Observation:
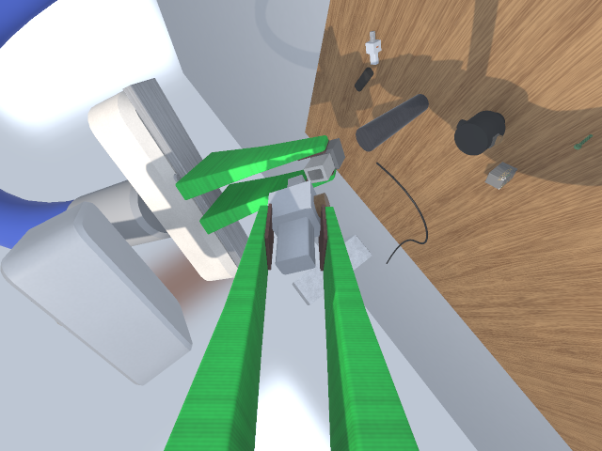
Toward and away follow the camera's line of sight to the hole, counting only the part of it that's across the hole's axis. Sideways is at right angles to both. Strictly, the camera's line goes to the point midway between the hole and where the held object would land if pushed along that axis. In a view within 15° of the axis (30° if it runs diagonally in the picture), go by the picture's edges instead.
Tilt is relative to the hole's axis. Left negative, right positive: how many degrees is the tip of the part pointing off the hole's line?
-20°
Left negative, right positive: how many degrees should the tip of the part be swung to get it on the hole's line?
20°
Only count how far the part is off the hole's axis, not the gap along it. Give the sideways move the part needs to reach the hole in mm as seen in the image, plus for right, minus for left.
+5 mm
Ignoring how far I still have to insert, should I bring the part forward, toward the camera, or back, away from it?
I should bring it back.
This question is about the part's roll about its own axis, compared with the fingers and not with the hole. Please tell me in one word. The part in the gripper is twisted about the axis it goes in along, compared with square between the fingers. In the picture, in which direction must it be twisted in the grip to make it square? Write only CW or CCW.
CW
